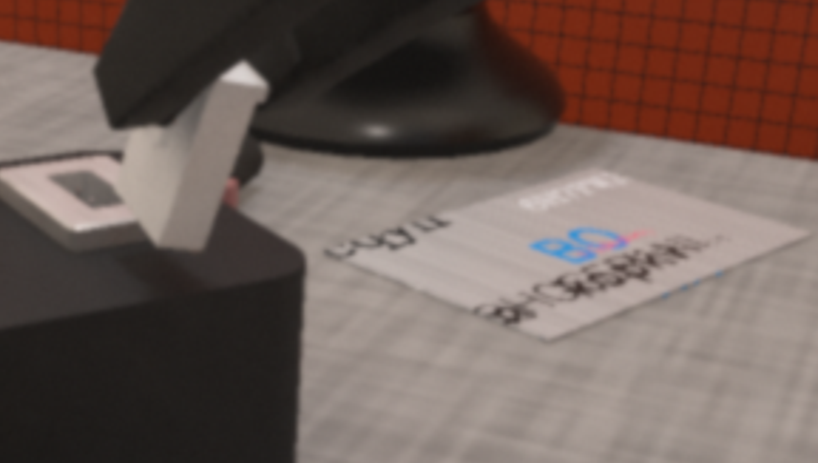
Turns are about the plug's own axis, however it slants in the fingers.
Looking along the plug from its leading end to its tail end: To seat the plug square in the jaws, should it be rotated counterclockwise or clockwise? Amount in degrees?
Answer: clockwise, 5°
